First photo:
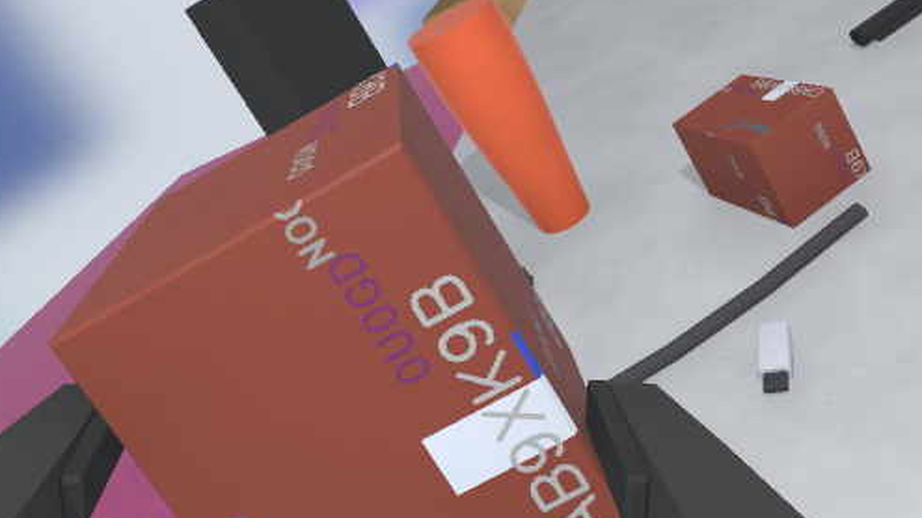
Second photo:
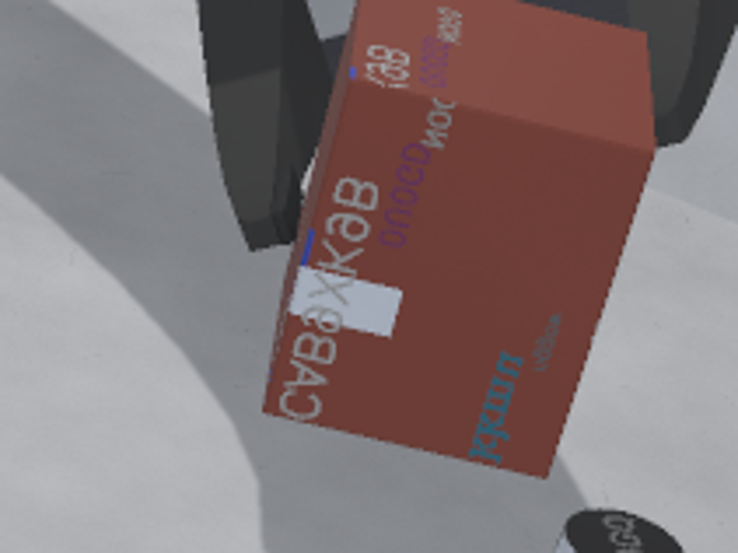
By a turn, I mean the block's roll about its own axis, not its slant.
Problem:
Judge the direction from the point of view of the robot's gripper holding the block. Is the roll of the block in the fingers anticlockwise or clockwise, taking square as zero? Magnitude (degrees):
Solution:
30.8° anticlockwise
